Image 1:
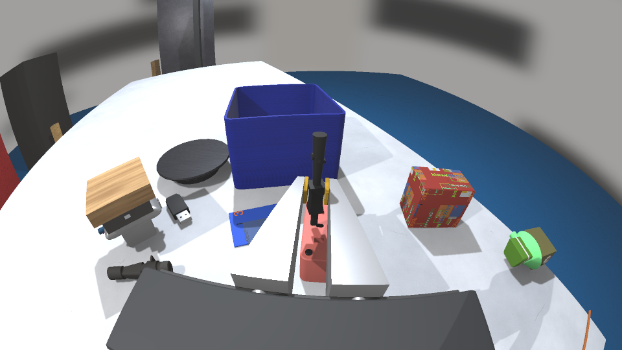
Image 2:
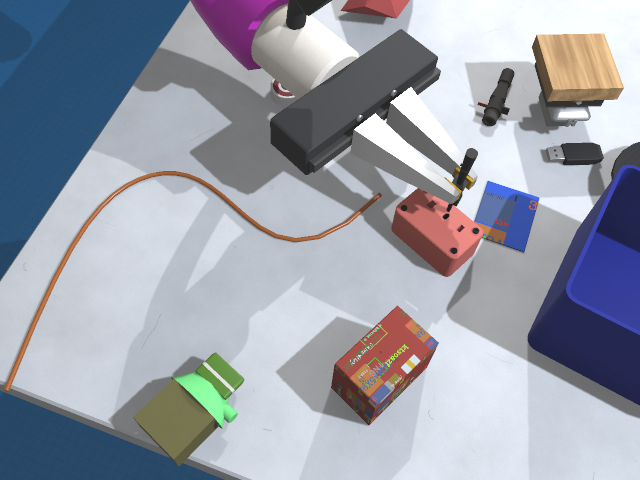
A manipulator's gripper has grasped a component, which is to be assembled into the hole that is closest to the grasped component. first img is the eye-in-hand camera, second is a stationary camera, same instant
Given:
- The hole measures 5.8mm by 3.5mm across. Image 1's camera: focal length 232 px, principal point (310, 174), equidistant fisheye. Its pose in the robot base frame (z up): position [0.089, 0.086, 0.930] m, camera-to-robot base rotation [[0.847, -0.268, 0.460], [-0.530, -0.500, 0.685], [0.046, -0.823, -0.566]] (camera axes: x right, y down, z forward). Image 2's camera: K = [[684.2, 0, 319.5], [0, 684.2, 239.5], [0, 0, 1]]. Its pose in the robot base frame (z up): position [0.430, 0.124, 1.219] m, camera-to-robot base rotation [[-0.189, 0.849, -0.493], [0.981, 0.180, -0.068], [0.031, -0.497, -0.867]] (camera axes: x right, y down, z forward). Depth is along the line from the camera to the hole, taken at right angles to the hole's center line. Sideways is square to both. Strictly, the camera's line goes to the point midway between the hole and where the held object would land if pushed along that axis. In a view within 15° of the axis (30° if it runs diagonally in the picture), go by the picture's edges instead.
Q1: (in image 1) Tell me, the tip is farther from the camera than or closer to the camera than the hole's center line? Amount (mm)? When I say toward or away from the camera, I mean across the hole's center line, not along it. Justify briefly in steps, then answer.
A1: Image 1: tip at (313, 224), hole at (319, 225)
Image 2: tip at (448, 209), hole at (445, 216)
Let g be the gap along the axis, d the offset away from image 1's camera, and s the offset to the right in image 1
s ≈ -4.2 mm
In image 1 it looks 0.5 mm out along the axis: 0.69 g + 0.73 d + 0.01 s = 0.5
In image 2 it looks 5.4 mm out along the axis: 0.56 g - 0.37 d - 0.75 s = 5.4
Solving: g = 2.8 mm, d = -1.9 mm
=> Closer, 1.9 mm
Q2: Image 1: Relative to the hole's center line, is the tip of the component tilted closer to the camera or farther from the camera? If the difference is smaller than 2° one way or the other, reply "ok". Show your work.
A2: Tip at (313, 224)
50 mm back along its center line: (318, 161)
If it were straight, that would be at (318, 162)
The difference has a component of 1.1 px farther from the camera
At about 0.91 px/mm, that's 1.1 / 0.91 = 1.2 mm
Its rear end leans asin(1.2 / 50) = 1° that way, so its tip points closer to the camera
=> ok
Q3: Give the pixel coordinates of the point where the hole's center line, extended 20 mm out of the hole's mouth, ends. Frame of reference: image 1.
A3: (321, 204)
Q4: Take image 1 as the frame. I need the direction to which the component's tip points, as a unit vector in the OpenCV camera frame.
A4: [-0.04, 0.84, 0.54]
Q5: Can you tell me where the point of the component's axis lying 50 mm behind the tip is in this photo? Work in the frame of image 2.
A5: (465, 168)
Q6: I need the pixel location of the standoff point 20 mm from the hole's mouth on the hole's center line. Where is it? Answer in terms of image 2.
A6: (451, 200)
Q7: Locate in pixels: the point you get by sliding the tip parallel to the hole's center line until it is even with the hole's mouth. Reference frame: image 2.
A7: (448, 211)
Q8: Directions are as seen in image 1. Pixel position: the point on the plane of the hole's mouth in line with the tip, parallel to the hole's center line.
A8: (313, 226)
